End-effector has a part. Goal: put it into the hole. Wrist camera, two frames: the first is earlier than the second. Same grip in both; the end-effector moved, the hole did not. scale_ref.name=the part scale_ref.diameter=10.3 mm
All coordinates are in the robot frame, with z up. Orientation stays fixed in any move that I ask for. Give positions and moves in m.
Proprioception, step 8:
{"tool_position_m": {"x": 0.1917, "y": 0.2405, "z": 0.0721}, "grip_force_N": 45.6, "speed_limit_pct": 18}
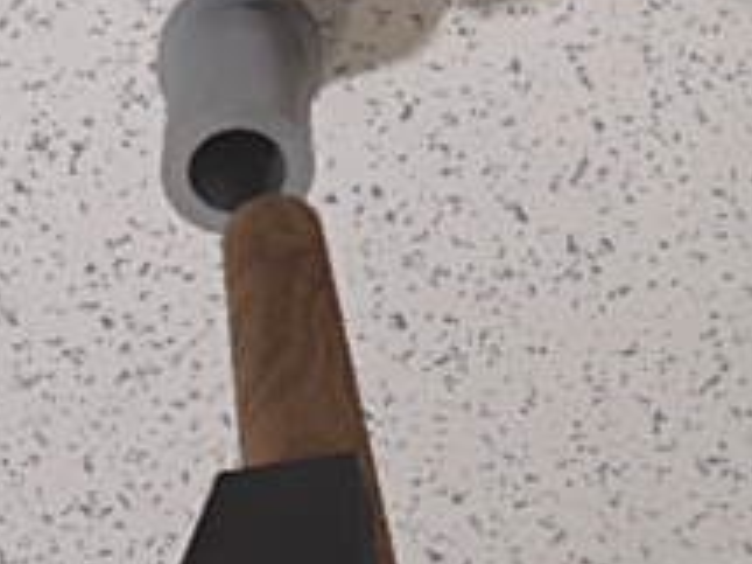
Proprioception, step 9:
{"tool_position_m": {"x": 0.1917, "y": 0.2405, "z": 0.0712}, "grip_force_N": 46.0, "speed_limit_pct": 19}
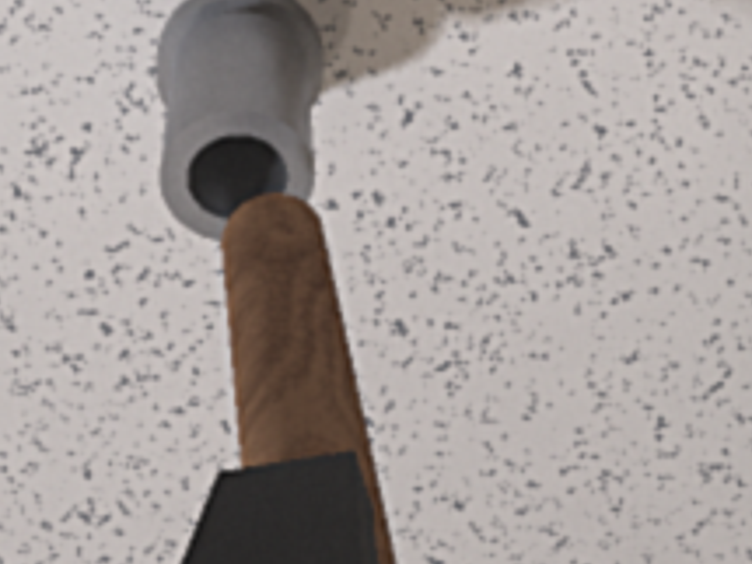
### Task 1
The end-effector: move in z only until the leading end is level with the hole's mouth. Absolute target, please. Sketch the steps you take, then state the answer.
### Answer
Now at {"x": 0.1917, "y": 0.2405, "z": 0.0712}
Move by {"x": 0.0000, "y": 0.0000, "z": -0.0095}
x: 0.1917 + 0.0000 = 0.1917
y: 0.2405 + 0.0000 = 0.2405
z: 0.0712 - 0.0095 = 0.0617
Answer: {"x": 0.1917, "y": 0.2405, "z": 0.0617}
